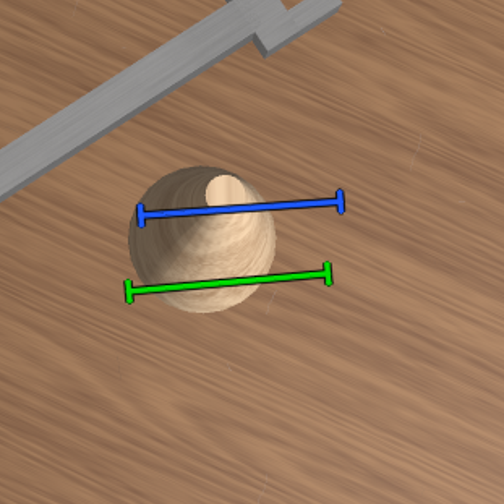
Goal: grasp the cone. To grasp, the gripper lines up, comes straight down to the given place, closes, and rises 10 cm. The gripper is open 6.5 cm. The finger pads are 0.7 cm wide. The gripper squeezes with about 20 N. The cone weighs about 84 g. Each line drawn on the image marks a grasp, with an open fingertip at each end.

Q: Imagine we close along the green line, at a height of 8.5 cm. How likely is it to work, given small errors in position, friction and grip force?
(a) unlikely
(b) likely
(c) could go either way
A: a
